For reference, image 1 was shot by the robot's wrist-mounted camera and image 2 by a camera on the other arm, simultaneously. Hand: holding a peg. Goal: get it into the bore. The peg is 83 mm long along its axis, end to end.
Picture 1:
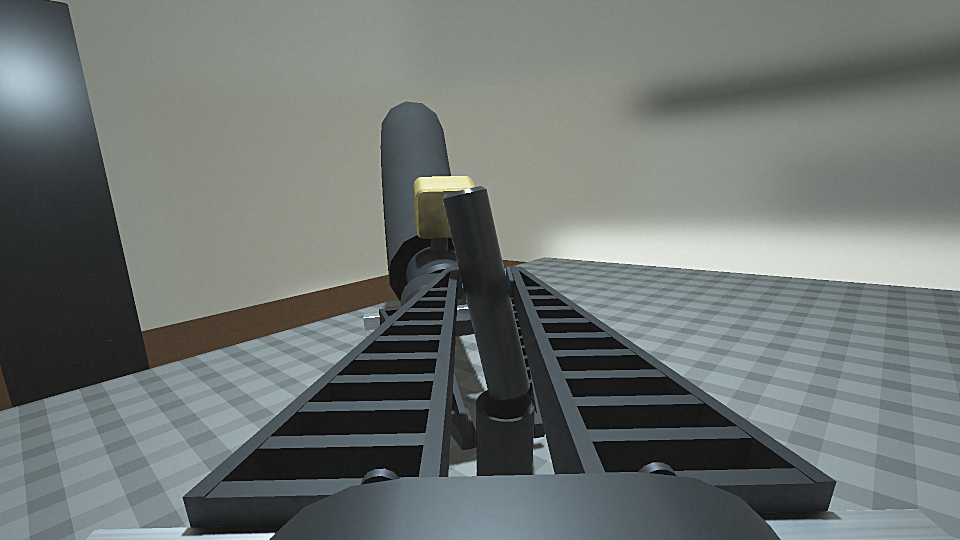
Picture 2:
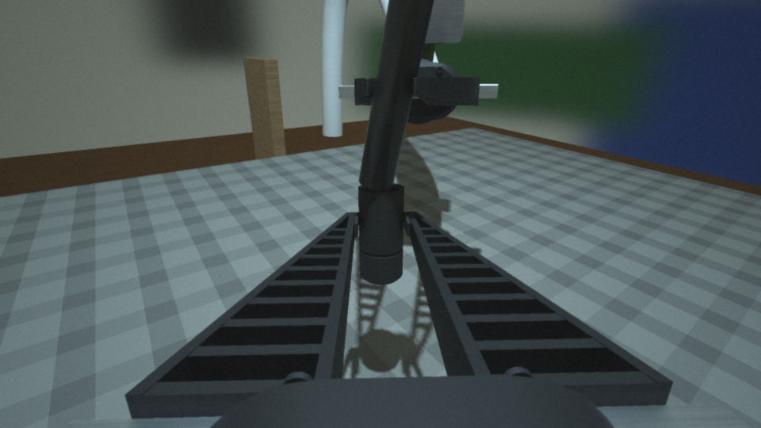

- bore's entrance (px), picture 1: [505, 403]
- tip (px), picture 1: [510, 392]
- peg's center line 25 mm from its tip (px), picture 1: [496, 335]
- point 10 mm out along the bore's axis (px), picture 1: [505, 381]
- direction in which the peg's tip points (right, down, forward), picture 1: [0.22, 0.96, 0.16]
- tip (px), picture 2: [375, 185]
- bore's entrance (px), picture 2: [381, 187]
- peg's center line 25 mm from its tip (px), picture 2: [384, 136]
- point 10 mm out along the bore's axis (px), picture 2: [381, 167]
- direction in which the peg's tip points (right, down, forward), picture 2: [-0.18, 0.86, 0.48]
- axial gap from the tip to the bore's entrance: 2 mm
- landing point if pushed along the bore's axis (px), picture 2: [375, 189]
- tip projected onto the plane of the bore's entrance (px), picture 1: [509, 396]

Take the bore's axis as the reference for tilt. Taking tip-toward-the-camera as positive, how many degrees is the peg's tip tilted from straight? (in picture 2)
-11 degrees

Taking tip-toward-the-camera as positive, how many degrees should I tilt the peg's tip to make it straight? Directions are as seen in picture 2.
11 degrees

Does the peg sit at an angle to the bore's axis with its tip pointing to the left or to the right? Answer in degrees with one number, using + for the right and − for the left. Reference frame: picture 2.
-10

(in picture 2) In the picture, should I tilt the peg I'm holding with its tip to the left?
No

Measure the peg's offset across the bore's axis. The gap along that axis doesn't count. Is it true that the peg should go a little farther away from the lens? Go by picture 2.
Yes

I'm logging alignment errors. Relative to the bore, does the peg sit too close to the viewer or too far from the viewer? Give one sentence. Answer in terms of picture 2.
It sits too close to the viewer.

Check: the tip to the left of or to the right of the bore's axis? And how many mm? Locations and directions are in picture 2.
left, 3 mm

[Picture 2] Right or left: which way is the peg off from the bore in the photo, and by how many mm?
Left, 3 mm

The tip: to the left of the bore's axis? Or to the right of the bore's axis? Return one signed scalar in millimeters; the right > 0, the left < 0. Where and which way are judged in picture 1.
2

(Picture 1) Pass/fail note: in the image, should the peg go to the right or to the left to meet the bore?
To the left
